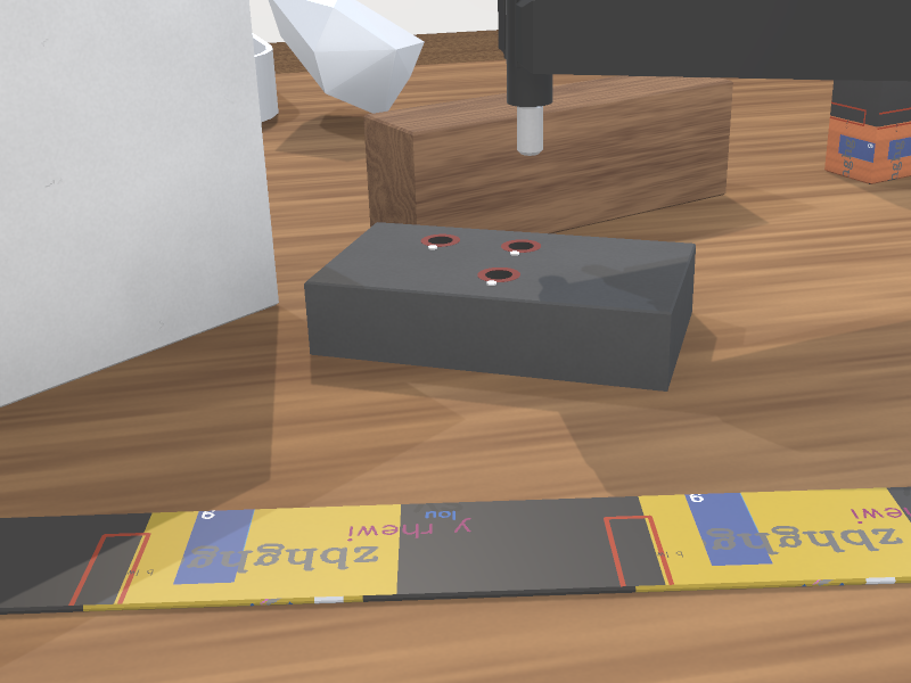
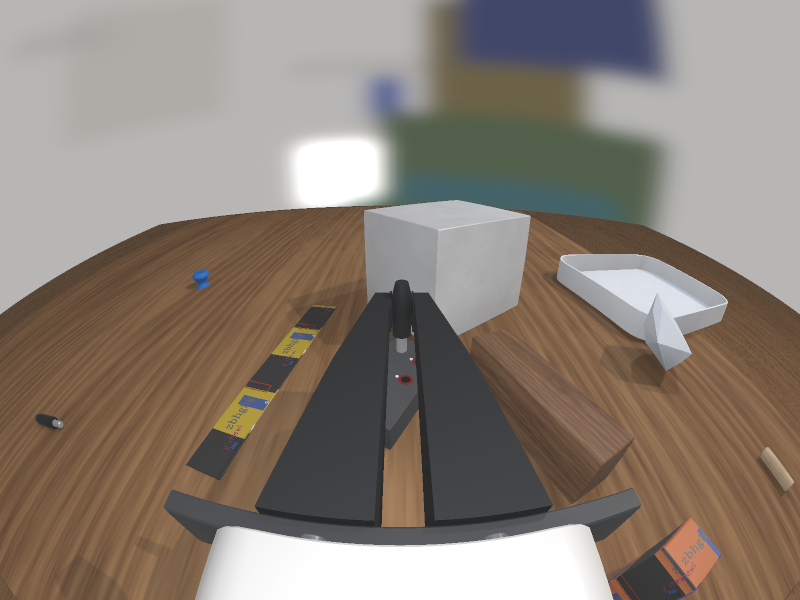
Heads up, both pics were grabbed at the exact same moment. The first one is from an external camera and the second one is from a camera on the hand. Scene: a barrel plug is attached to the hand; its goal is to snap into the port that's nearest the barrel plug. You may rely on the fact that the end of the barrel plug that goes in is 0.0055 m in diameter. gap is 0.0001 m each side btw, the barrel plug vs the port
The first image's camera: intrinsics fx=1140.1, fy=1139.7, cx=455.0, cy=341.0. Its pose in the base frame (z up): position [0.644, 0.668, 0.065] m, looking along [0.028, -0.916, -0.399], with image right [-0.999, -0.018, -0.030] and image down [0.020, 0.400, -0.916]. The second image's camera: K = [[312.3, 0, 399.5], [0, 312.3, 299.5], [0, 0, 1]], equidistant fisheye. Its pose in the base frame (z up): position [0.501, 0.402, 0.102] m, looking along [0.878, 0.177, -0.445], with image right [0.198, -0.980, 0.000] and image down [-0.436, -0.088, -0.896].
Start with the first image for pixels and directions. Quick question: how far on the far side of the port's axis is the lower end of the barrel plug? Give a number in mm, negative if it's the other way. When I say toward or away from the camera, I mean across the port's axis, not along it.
-2.0
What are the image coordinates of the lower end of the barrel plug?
(530, 153)
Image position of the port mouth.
(521, 246)
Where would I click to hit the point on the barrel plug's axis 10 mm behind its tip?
(529, 106)
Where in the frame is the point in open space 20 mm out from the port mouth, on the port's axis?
(520, 158)
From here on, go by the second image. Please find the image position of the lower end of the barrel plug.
(401, 351)
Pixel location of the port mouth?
(405, 379)
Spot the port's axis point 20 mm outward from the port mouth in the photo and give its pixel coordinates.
(406, 351)
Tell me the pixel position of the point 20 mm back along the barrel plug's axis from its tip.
(401, 318)
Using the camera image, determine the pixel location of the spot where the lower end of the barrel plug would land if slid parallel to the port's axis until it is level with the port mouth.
(401, 381)
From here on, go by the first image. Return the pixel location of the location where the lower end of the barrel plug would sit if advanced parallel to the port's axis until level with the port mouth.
(530, 248)
